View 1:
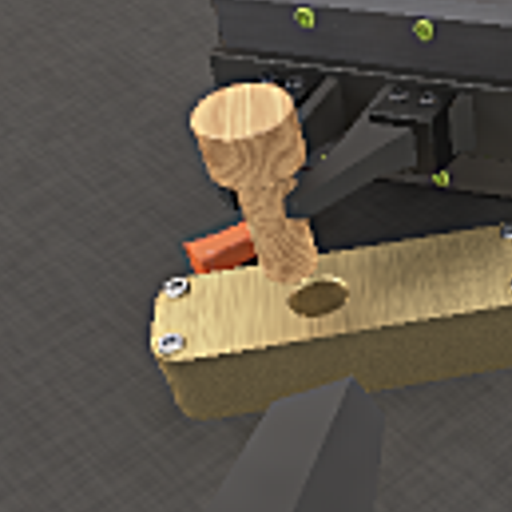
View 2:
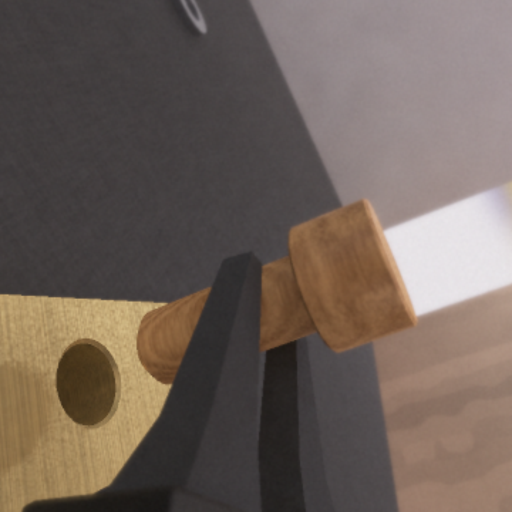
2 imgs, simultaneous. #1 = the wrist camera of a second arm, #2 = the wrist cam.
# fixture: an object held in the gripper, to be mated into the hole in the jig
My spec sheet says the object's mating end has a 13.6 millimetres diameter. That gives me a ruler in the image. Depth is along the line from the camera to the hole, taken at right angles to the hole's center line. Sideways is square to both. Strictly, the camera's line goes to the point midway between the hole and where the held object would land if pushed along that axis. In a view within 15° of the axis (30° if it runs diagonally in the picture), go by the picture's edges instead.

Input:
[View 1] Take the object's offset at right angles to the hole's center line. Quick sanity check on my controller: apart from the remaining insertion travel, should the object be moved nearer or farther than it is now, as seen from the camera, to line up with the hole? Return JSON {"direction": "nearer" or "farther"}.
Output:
{"direction": "farther"}
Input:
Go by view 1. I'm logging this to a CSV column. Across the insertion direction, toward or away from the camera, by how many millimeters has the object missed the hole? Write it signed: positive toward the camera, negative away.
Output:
1
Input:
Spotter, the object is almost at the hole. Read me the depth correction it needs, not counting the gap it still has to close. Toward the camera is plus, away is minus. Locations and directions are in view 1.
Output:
-1 mm
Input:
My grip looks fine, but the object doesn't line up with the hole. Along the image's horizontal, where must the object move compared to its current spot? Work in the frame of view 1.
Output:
To the right of it.
